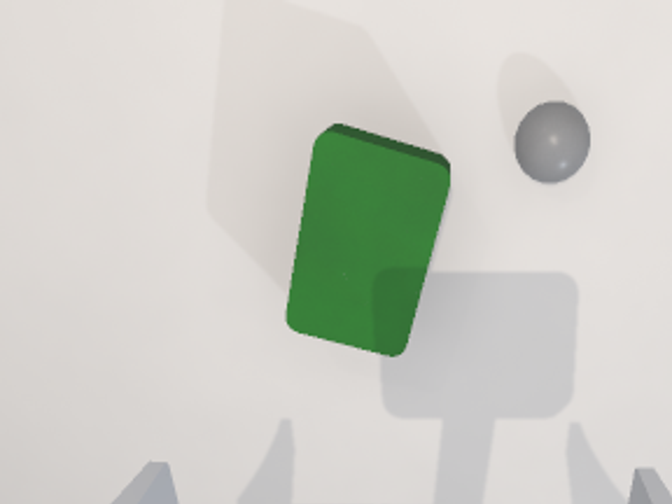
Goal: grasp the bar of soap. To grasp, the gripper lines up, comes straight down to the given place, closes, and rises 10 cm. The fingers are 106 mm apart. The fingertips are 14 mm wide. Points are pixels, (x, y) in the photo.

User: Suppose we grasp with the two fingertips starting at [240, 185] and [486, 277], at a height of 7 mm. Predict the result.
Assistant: It's held firmly, and lifts cleanly.
